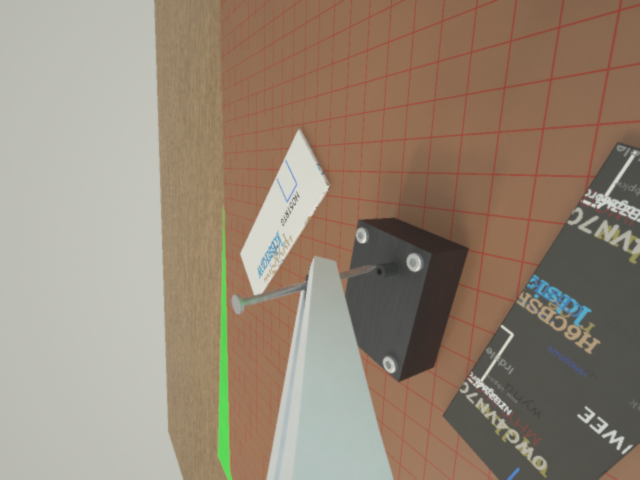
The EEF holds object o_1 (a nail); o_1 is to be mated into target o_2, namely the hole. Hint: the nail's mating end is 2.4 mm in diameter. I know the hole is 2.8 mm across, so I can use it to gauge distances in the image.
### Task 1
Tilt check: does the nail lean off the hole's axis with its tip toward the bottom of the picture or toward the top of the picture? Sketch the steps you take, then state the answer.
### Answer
Tip at (376, 266)
50 mm back along its center line: (255, 299)
If it were straight, that would be at (248, 286)
The difference has a component of 13.6 px toward the bottom of the picture
At about 3.53 px/mm, that's 13.6 / 3.53 = 3.9 mm
Its back end leans asin(3.9 / 50) = 4° that way, so its tip points toward the top of the picture
=> Up

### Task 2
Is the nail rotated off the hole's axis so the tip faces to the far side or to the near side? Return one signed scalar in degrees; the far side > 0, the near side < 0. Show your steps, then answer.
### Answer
If it were straight, the nail would be seen about 48° from end-on
It's seen about 44° from end-on
Its back end leans 48 - 44 = 4° to the near side, so its tip points to the far side
=> 4

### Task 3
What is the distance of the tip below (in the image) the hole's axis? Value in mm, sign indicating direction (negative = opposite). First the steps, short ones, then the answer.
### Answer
Tip at (376, 266), hole at (379, 271)
Gap along the axis ≈ 7.1 mm
Pushed straight in, it lands at (390, 264)
Its miss has a component of 5.4 px toward the top of the picture
Scale that way ≈ 2.61 px/mm
Offset = 5.4 / 2.61 = 2.1 mm
=> -2.1

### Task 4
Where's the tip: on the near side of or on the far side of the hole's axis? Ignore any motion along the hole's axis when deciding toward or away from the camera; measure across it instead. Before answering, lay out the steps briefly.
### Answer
Tip at (376, 266), hole at (379, 271)
Gap along the axis ≈ 7.1 mm
Pushed straight in, it lands at (390, 264)
Its miss has a component of 12.1 px to the near side
Scale that way ≈ 1.82 px/mm
Offset = 12.1 / 1.82 = 6.6 mm
=> Near side
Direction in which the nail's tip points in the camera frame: [0.78, -0.15, 0.61]
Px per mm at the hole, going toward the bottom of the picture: 2.6
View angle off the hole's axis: 47°
